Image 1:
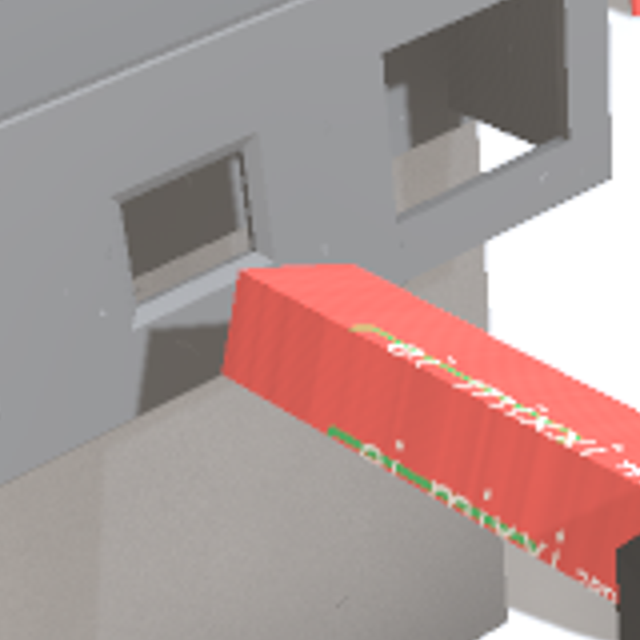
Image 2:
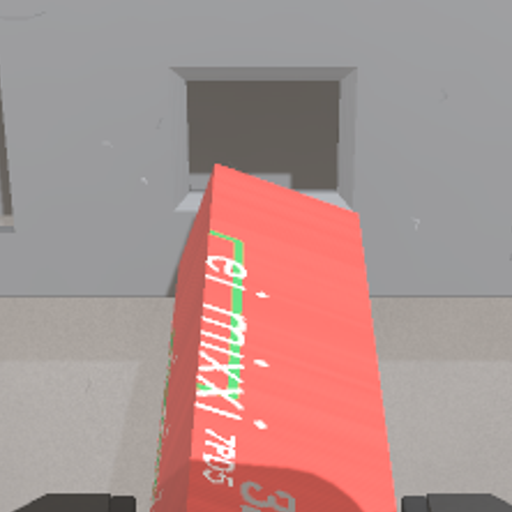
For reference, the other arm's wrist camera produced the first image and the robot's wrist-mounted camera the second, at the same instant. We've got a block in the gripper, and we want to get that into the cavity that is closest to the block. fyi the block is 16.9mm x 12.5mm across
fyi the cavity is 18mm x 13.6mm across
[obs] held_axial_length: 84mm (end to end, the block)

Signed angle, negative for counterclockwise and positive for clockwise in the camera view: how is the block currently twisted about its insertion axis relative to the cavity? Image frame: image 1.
20°
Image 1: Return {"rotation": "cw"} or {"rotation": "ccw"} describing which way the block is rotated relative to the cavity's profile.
{"rotation": "cw"}
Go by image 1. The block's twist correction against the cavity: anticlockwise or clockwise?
The twist correction is anticlockwise.
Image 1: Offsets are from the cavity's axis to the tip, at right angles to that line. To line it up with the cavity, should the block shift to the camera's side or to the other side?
the camera's side
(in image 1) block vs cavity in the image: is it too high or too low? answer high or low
low
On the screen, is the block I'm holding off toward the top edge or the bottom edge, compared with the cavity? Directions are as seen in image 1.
bottom
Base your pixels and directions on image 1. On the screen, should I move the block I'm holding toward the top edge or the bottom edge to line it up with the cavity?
top
